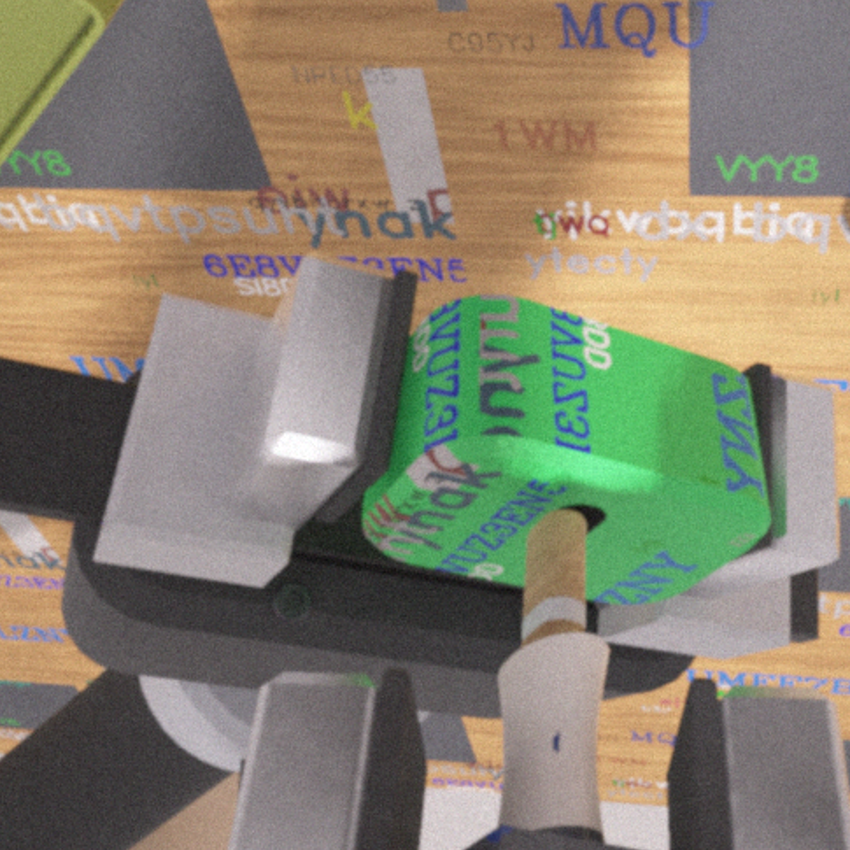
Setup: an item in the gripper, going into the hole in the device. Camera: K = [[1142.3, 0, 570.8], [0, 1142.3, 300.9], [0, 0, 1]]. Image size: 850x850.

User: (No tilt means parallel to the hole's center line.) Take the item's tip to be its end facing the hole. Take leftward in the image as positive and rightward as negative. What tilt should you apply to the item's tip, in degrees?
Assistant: 3°
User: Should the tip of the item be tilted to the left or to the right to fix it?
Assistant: The tip should be tilted to the left.
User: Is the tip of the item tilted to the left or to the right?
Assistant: The tip is tilted to the right.
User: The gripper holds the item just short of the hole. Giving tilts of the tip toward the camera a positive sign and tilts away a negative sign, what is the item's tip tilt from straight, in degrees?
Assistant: -4°
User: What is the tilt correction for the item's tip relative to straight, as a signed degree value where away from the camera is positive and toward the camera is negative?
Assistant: -4°
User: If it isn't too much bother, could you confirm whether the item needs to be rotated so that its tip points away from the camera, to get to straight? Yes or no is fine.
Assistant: No
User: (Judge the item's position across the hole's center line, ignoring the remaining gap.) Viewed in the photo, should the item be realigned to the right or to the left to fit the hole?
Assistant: Right
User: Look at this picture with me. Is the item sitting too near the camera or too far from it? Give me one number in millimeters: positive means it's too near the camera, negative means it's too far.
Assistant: +3.8 mm
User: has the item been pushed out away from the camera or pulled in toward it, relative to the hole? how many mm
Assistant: pulled in toward the camera, 3.8 mm
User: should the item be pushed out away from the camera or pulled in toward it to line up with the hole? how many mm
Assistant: pushed out away from the camera, 3.8 mm
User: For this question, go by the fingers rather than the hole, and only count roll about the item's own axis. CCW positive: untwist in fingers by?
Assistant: +26°
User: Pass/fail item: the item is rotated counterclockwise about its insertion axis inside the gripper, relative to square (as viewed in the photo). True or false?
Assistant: False
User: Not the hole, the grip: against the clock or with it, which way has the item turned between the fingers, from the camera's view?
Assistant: with
